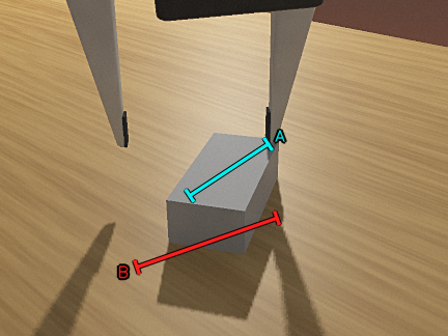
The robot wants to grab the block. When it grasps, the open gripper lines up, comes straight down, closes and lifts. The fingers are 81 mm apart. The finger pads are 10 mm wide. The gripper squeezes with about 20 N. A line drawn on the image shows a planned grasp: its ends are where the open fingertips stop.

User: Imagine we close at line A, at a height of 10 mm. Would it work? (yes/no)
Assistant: no
